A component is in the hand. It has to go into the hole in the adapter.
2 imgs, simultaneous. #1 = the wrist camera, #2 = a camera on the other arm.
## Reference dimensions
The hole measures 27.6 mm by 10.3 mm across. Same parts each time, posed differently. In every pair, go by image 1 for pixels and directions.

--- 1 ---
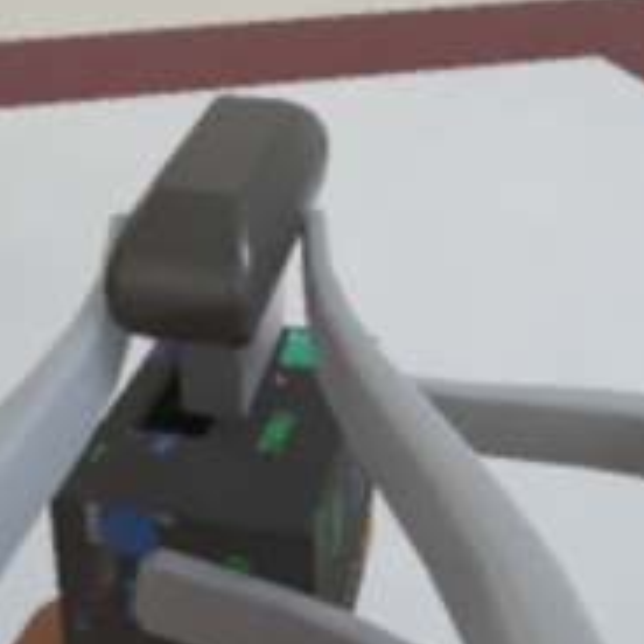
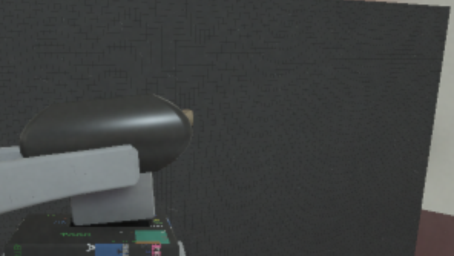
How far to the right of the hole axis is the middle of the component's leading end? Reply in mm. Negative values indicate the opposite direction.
6.2
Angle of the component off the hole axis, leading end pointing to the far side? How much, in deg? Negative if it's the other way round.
6
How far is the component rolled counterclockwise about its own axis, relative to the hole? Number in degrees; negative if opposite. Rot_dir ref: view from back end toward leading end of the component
0
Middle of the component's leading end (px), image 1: (237,363)
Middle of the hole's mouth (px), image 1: (198,380)
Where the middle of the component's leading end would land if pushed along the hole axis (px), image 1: (237,380)
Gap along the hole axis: 3.0 mm

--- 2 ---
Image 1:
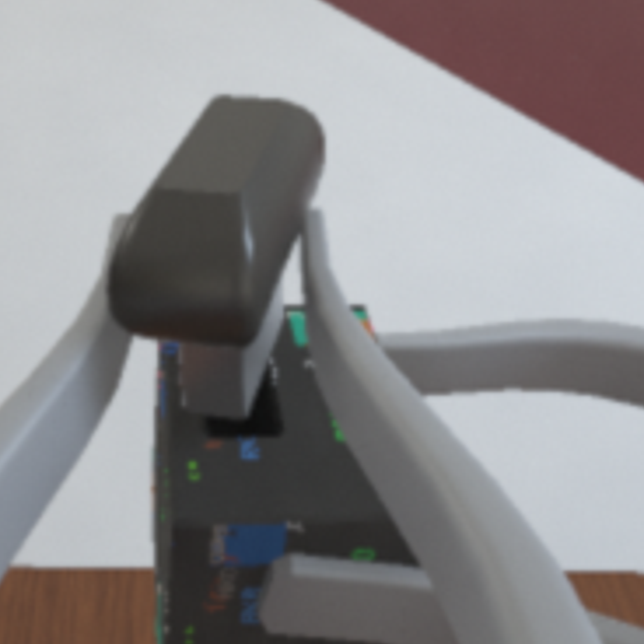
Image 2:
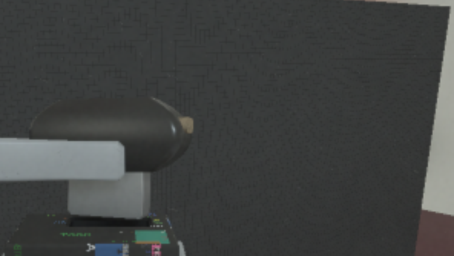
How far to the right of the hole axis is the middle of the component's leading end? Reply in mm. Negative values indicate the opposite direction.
0.0
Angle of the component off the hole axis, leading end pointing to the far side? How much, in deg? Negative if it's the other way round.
0
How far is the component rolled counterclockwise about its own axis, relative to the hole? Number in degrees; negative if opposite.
-20
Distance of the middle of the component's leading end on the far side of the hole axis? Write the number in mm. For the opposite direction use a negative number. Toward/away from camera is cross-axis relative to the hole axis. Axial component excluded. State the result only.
-0.2
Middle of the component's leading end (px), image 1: (236,363)
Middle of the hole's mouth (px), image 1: (235,375)
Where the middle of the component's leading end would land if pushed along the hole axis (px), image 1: (235,376)
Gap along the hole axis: 2.5 mm

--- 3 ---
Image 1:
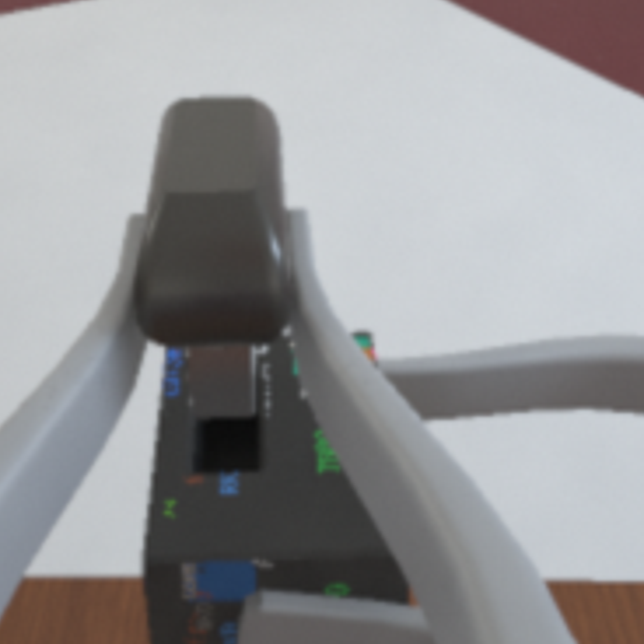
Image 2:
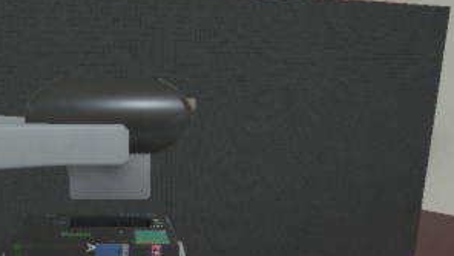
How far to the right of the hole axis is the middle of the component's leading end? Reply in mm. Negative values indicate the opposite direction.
0.0
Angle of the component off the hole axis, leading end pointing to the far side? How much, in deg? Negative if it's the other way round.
0
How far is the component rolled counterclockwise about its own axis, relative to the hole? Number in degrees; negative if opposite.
0
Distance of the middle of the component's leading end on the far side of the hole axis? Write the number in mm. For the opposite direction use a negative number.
0.0
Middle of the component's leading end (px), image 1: (225,364)
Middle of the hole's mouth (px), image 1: (227,409)
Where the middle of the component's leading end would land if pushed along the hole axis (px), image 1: (227,409)
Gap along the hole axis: 8.9 mm

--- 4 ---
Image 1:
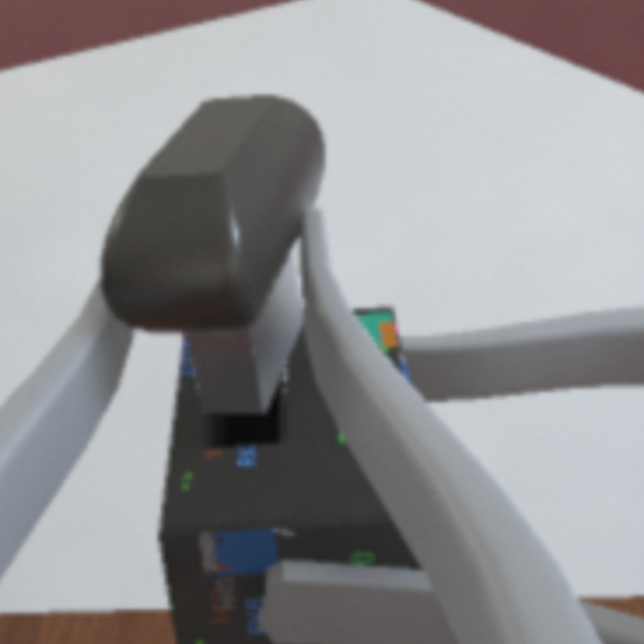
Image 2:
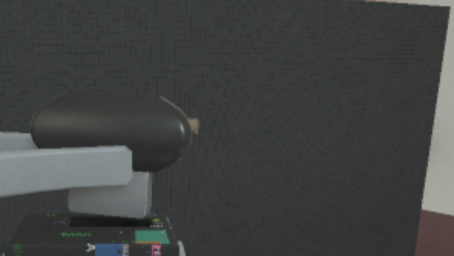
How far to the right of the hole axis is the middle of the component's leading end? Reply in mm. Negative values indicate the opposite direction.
2.0
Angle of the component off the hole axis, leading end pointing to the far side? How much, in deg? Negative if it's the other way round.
-3
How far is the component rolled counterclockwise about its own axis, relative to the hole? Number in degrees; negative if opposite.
-14
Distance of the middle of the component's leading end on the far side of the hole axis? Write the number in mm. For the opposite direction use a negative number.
-0.2
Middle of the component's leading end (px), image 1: (256,365)
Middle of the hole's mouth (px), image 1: (246,386)
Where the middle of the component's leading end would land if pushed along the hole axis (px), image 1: (258,385)
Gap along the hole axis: 3.7 mm

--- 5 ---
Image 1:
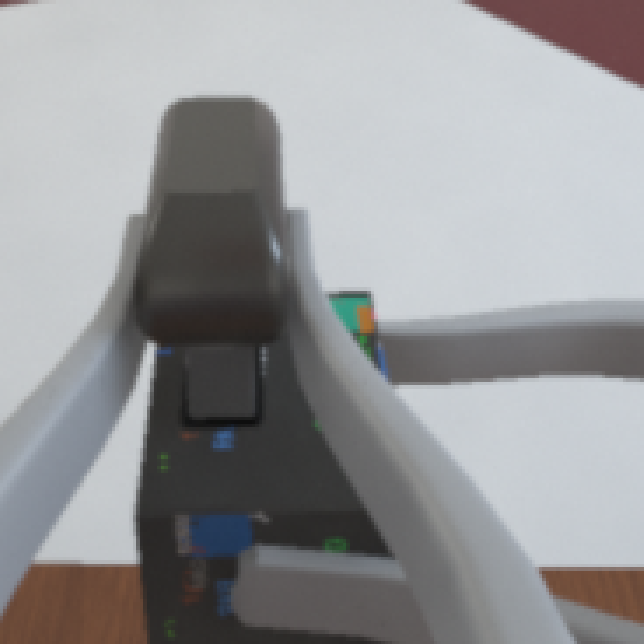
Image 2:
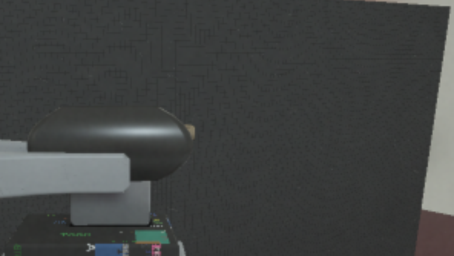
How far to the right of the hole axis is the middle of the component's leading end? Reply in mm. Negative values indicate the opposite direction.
0.0
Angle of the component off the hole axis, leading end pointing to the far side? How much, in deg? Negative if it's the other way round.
0
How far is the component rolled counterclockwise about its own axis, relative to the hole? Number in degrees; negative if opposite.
0
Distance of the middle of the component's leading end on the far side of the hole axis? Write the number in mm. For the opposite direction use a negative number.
0.3
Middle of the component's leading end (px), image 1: (223,364)
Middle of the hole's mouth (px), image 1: (223,366)
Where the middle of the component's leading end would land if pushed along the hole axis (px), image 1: (223,365)
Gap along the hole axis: 0.2 mm

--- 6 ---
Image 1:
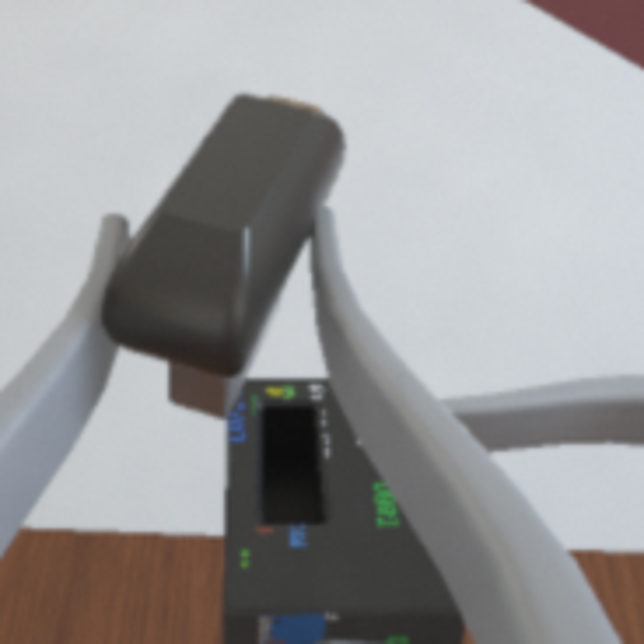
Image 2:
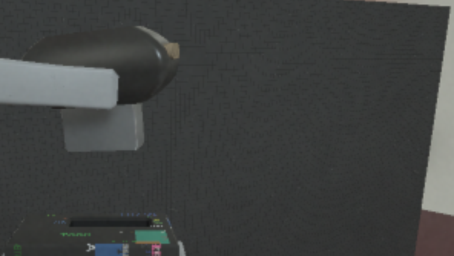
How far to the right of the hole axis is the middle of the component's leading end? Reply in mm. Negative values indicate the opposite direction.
-11.0
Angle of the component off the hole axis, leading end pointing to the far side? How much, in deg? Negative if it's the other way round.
5
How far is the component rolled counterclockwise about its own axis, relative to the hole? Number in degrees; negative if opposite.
-19
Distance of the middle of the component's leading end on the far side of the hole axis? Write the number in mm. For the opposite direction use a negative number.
-1.9
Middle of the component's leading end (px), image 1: (226,355)
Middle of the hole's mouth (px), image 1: (290,457)
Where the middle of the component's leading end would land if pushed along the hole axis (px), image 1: (226,464)
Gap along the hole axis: 24.1 mm
